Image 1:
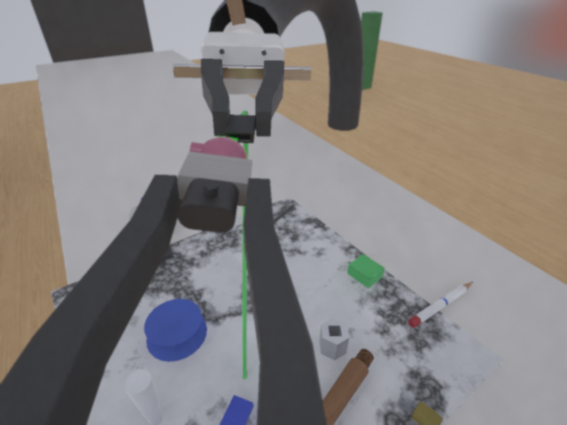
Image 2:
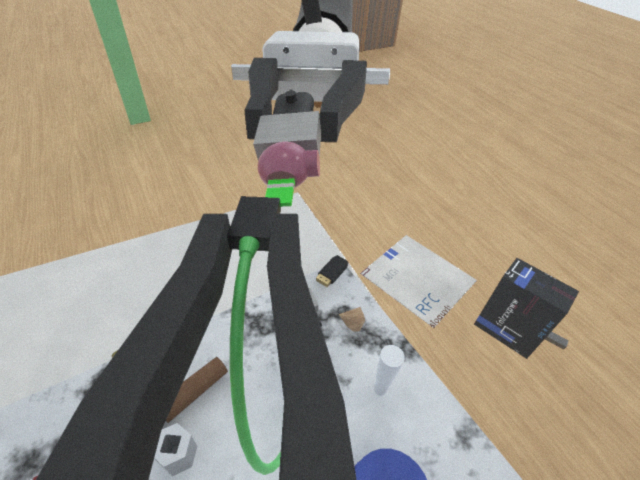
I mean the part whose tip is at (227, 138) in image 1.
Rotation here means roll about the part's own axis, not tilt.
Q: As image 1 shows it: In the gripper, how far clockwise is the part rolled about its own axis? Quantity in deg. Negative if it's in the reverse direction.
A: 6.5
